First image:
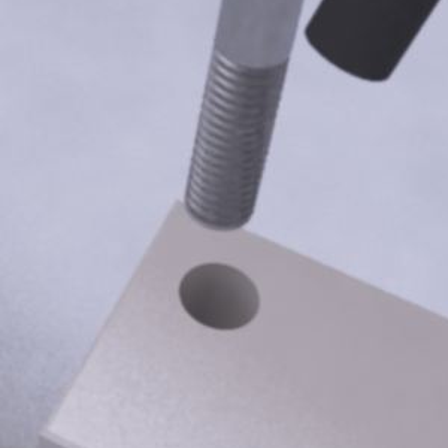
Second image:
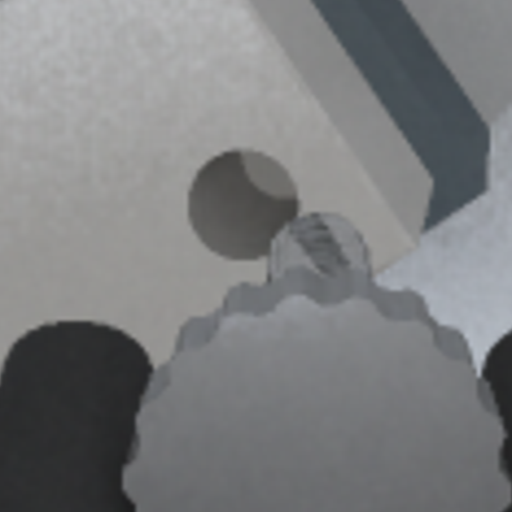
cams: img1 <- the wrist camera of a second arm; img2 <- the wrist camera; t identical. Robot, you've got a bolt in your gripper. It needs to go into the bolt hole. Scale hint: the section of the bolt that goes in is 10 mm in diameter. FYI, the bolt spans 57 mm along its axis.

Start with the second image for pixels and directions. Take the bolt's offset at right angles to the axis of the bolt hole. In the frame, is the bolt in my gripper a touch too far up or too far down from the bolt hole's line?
down
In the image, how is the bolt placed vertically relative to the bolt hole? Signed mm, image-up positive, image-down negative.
-4 mm
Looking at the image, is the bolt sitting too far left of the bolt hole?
No
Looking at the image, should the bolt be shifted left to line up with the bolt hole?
Yes
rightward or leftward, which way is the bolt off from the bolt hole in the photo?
rightward
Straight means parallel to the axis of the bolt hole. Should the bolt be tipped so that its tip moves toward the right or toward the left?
Its tip should move toward the right.
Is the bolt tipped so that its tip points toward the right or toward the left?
Its tip points toward the left.
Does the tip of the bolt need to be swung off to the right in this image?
Yes.
